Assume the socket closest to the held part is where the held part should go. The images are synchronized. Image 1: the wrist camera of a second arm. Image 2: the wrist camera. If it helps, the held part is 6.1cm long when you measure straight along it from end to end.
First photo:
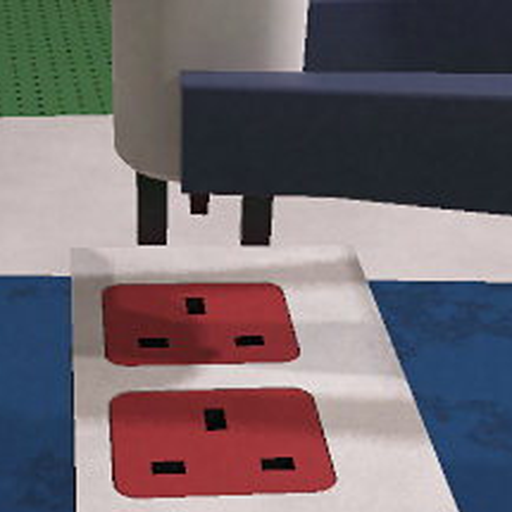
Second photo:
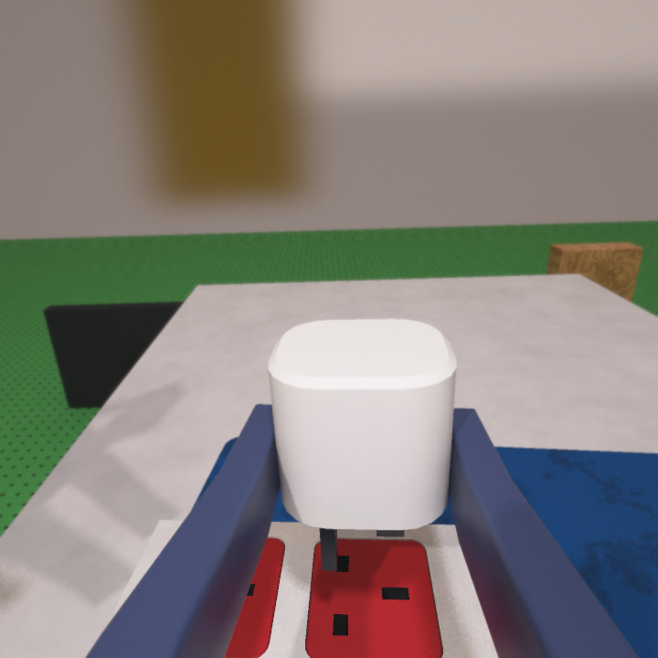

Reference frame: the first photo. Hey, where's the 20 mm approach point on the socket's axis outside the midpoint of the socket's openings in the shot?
(199, 240)
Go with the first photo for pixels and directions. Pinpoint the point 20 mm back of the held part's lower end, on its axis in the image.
(203, 131)
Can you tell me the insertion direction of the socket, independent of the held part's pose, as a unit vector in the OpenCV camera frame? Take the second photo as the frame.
[0.03, 0.93, 0.38]
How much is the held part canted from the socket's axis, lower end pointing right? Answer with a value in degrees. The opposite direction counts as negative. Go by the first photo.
-1
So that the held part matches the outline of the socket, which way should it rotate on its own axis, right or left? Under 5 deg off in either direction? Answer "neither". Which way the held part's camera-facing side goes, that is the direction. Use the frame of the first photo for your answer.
neither
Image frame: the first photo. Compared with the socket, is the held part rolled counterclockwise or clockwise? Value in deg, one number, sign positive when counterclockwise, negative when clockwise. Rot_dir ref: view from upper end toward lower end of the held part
-1
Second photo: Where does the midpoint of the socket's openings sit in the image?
(371, 592)
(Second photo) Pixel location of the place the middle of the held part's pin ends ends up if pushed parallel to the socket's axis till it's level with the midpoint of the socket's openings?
(364, 592)
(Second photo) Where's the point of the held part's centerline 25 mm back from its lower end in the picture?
(363, 464)
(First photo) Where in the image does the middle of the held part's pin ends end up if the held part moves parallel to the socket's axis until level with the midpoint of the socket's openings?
(199, 326)
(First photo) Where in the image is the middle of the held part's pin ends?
(200, 223)
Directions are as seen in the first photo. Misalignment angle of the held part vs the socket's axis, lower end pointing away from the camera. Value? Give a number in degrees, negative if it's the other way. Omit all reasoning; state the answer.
1
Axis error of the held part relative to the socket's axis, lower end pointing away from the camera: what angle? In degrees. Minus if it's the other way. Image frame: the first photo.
1
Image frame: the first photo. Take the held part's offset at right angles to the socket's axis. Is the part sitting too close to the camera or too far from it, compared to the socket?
Too close
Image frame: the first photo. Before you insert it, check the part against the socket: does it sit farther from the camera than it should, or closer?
Closer
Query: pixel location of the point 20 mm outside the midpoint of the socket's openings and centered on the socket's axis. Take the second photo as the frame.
(372, 545)
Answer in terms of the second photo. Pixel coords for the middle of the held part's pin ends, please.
(364, 532)
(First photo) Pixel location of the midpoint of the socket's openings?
(198, 321)
